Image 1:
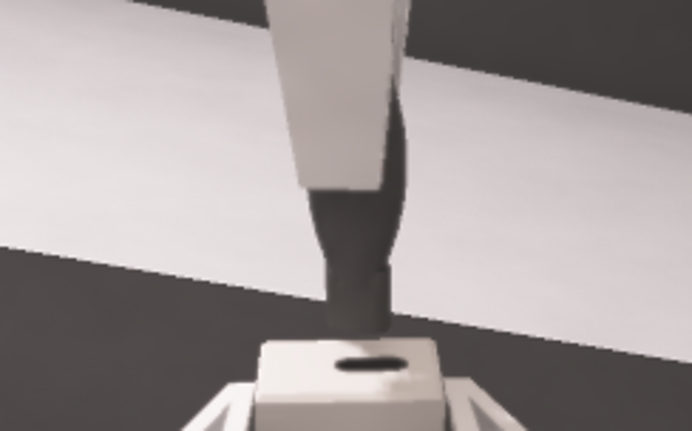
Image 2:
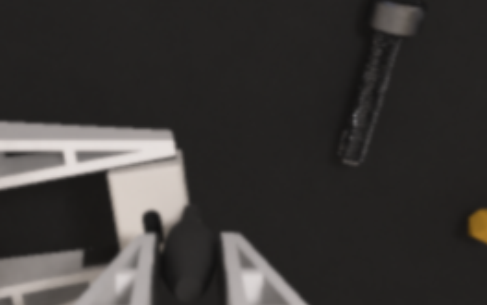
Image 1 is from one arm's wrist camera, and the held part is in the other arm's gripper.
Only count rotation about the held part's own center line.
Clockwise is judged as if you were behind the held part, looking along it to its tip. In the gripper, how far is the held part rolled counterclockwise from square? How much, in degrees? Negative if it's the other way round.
-17
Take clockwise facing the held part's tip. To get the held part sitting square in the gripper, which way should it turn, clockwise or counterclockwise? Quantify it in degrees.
Clockwise, 17°
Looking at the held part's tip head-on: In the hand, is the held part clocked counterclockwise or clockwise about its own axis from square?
Counterclockwise
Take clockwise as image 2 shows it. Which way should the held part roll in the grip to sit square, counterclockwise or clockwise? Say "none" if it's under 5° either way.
Counterclockwise
